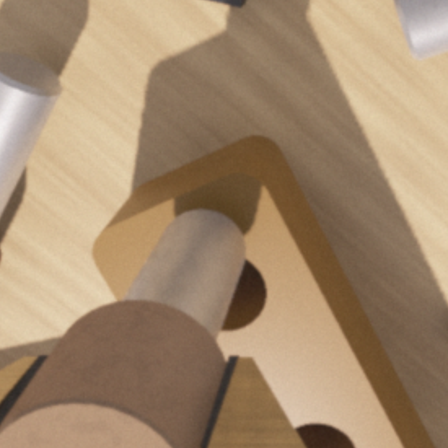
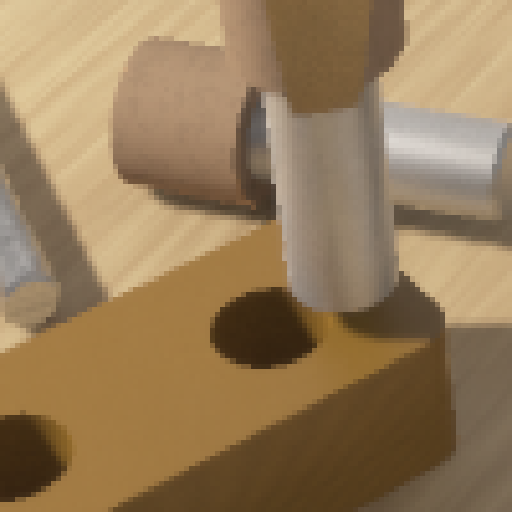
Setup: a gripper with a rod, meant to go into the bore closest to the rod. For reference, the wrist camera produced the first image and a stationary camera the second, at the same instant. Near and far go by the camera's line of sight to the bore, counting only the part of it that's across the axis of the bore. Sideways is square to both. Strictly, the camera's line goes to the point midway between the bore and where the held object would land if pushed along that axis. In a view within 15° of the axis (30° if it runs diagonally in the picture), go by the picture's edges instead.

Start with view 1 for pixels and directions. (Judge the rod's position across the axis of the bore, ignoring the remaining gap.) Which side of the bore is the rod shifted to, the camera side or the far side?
The camera side, 11.0 mm.

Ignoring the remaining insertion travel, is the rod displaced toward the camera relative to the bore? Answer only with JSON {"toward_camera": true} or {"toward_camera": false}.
{"toward_camera": true}

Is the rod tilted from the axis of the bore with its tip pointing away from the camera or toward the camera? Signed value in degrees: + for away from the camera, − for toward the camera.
0
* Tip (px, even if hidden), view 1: (204, 247)
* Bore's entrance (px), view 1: (223, 292)
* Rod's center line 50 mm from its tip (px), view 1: (137, 388)
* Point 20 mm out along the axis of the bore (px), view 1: (204, 341)
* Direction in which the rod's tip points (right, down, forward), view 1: [0.00, -0.22, 0.97]
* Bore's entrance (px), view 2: (269, 327)
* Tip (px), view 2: (344, 281)
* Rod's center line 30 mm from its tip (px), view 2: (327, 135)
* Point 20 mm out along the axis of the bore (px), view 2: (256, 231)
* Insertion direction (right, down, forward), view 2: [0.06, 0.81, 0.58]
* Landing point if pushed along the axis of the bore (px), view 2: (347, 303)
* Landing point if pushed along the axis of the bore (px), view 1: (209, 237)

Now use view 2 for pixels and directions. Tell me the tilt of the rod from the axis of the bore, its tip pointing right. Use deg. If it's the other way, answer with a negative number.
0
